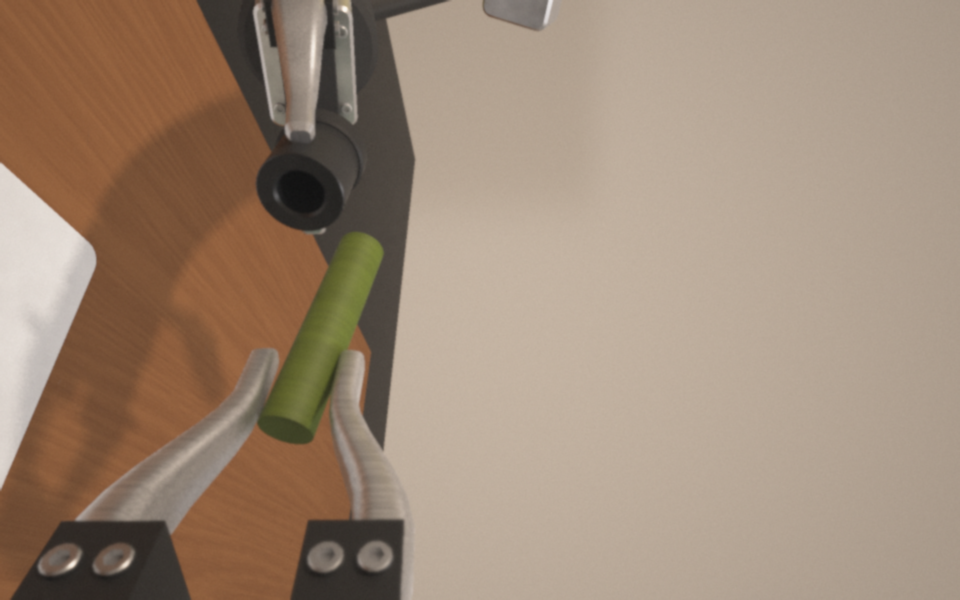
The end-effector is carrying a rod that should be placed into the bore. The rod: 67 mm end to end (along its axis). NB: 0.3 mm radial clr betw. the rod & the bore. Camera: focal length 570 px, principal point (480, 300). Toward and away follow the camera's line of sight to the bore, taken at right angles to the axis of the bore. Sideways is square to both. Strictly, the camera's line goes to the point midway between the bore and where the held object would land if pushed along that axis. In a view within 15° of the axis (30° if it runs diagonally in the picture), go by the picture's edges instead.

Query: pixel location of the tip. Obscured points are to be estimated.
(361, 248)
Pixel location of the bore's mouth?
(300, 194)
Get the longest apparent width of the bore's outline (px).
50 px
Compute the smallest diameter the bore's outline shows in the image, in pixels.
40 px
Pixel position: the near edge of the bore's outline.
(307, 175)
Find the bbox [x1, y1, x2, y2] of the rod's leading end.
[340, 232, 383, 264]
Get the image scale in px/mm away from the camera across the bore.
2.7
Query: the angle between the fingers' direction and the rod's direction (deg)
21°
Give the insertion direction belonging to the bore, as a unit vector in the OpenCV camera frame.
[0.02, -0.62, 0.79]
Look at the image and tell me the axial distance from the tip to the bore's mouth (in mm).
4.2 mm
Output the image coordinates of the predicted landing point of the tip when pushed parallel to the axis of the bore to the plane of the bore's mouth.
(363, 241)
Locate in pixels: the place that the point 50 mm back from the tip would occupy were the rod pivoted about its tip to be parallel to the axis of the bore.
(327, 353)
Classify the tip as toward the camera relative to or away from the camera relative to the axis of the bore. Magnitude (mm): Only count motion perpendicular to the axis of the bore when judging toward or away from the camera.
Away, 6.9 mm
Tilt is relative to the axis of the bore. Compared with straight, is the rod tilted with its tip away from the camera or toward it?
It's tilted with its tip toward the camera.
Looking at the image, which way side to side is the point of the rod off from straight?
Right
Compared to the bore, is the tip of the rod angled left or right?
Right.
